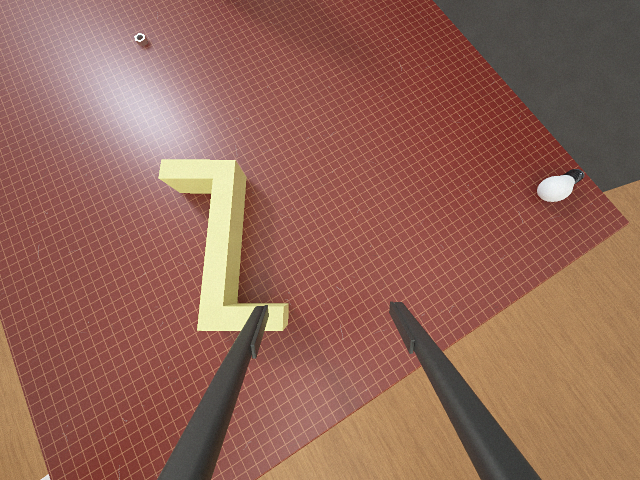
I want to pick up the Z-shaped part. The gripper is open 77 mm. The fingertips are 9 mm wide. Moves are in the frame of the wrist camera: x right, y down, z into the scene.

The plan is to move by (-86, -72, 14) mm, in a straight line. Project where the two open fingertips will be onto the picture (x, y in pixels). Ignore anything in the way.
(149, 201) and (260, 198)

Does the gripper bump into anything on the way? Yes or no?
No

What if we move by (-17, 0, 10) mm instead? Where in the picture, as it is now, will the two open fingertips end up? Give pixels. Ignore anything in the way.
(246, 306) and (360, 302)

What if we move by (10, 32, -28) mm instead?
(275, 388) and (423, 383)

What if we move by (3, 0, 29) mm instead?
(281, 298) and (382, 295)
